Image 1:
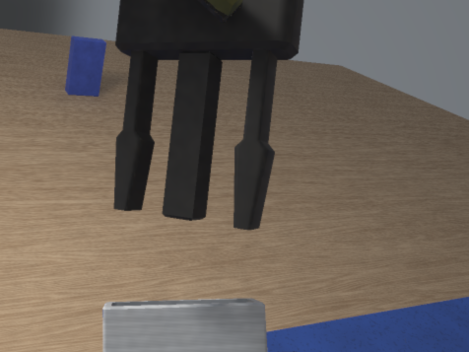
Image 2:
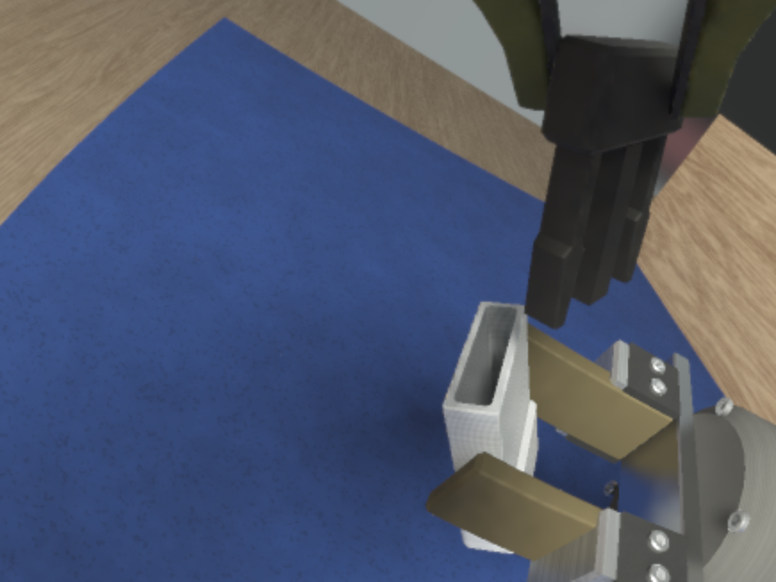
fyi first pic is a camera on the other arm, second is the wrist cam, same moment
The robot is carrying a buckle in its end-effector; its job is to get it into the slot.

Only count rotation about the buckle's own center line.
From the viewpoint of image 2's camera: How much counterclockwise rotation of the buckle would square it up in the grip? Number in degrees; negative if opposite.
+29

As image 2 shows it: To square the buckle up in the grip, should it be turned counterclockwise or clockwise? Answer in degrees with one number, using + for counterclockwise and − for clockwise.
+29

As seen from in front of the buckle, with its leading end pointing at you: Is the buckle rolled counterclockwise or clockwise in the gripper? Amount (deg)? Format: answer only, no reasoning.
counterclockwise, 29°
